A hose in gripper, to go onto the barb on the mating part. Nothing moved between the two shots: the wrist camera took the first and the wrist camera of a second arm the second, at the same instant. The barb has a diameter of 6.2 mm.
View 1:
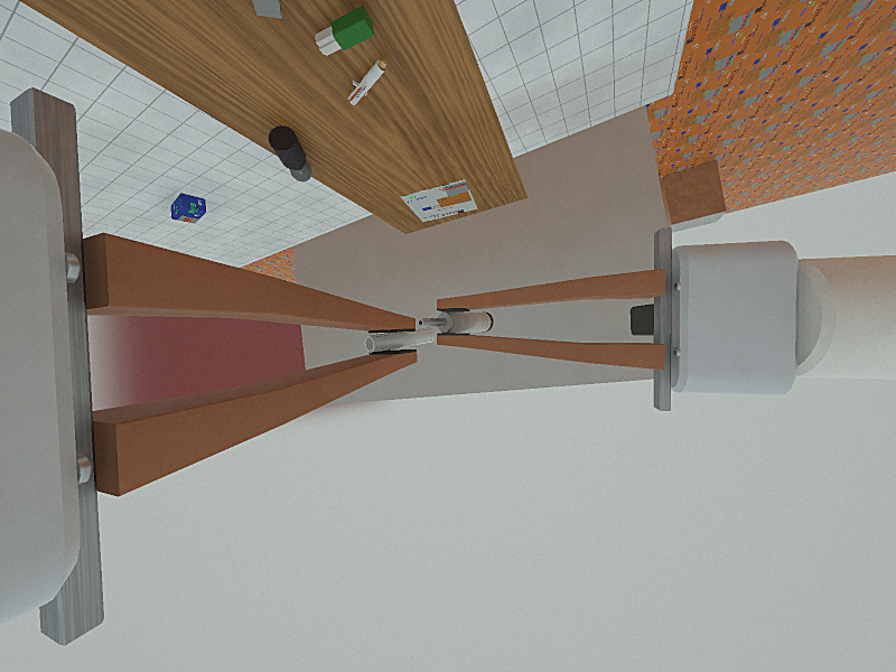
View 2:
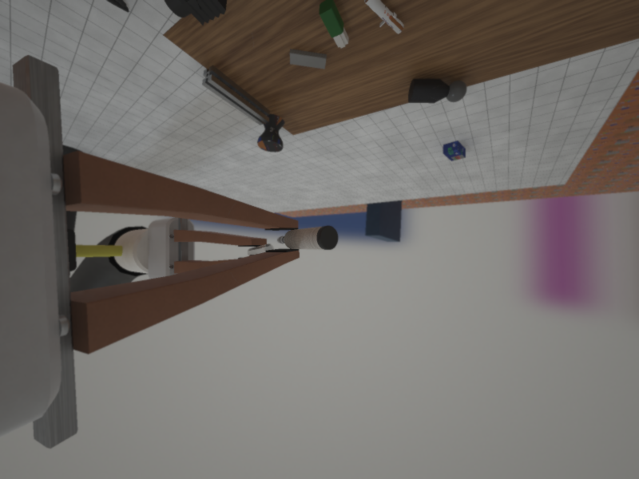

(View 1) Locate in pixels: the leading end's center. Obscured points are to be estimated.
(430, 334)
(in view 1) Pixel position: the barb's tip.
(420, 322)
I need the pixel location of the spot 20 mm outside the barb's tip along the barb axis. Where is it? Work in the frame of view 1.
(393, 323)
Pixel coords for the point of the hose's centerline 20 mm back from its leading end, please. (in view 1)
(403, 339)
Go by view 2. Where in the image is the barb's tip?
(279, 240)
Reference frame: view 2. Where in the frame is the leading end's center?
(269, 249)
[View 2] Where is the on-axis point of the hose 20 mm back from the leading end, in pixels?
(260, 251)
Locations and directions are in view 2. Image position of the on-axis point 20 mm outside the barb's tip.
(269, 240)
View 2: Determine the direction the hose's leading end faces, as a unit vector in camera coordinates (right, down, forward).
[0.55, -0.11, -0.83]
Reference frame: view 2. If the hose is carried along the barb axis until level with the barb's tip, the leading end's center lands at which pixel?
(269, 249)
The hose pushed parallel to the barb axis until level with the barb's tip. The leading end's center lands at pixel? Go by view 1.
(431, 334)
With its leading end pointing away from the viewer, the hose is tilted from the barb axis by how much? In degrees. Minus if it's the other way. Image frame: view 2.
-1.8
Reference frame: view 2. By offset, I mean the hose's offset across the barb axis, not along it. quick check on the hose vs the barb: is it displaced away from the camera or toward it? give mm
toward the camera, 9.2 mm
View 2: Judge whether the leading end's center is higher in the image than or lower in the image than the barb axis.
lower
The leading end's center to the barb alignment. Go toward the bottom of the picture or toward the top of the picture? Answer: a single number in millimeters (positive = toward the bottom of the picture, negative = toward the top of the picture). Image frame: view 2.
-7.4
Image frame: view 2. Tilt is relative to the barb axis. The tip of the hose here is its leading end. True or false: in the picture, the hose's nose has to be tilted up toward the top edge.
False
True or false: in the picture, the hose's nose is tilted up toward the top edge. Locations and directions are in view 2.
True
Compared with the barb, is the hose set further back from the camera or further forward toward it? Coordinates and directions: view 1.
Further forward
